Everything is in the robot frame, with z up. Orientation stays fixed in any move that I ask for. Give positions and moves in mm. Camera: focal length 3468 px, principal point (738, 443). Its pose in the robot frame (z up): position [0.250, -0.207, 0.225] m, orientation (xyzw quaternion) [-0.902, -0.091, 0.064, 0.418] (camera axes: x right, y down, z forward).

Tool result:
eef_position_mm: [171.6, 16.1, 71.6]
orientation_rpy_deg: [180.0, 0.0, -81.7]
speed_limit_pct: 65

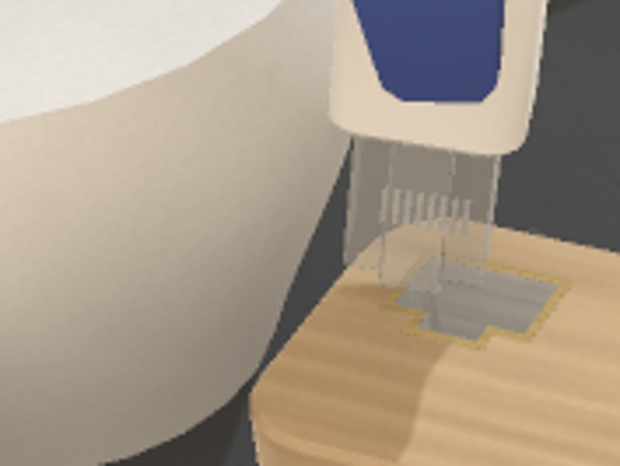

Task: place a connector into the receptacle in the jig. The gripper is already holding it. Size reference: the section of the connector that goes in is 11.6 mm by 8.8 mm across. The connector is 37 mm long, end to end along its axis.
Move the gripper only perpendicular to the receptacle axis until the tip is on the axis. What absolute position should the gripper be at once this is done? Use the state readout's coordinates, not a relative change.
[176.8, 15.2, 71.6]

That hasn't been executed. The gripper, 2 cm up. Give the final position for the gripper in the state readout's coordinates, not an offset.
[171.6, 16.1, 91.6]

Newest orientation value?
[180.0, 0.0, -81.7]
